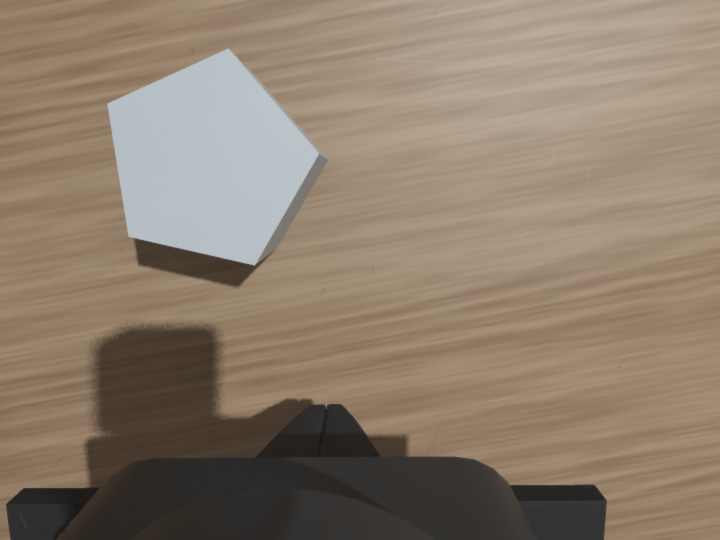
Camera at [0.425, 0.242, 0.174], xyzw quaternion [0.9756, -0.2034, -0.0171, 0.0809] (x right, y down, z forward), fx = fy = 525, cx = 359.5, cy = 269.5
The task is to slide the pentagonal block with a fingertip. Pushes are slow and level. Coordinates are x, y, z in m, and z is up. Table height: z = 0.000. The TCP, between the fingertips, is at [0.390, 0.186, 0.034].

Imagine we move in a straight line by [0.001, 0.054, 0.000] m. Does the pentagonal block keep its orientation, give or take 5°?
Yes
